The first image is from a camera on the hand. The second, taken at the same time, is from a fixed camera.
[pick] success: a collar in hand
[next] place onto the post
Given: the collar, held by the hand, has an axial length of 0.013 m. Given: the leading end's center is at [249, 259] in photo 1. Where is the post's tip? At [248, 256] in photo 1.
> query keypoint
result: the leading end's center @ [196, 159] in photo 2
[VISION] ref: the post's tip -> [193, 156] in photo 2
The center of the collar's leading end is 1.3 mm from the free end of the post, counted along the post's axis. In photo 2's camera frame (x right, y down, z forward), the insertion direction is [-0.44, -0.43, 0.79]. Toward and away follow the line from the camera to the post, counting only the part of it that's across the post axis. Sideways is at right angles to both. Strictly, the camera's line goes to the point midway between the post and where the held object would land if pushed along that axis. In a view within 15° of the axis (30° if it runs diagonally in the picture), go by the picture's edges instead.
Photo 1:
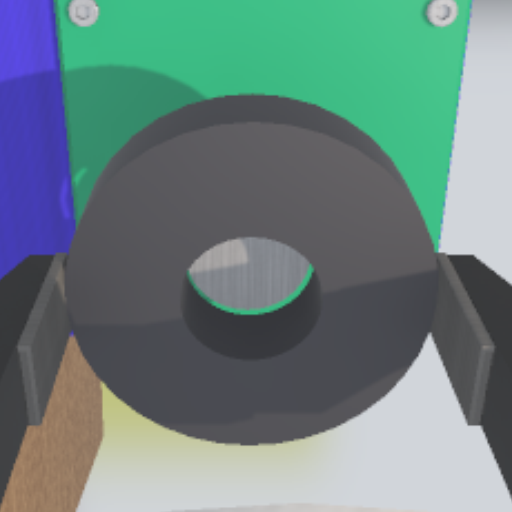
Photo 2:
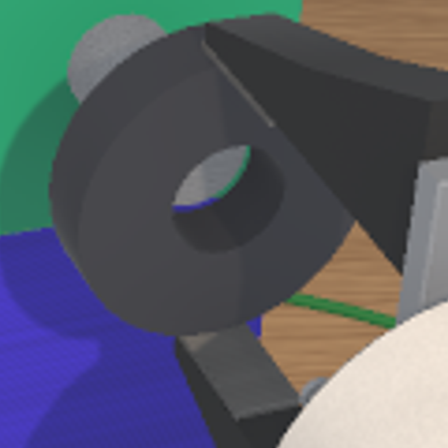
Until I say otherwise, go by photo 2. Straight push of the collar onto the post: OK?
Yes. It's lined up and straight, so guide it straight on.
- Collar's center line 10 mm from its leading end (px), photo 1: [250, 290]
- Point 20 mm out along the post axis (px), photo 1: [251, 319]
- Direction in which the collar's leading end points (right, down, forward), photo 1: [0.00, -0.48, 0.88]
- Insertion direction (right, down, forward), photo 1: [0.00, -0.47, 0.88]
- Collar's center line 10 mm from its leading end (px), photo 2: [220, 189]
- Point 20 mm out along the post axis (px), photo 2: [242, 217]
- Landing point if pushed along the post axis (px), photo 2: [193, 155]
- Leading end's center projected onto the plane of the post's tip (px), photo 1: [249, 255]

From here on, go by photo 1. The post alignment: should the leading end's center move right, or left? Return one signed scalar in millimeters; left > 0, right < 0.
0.2
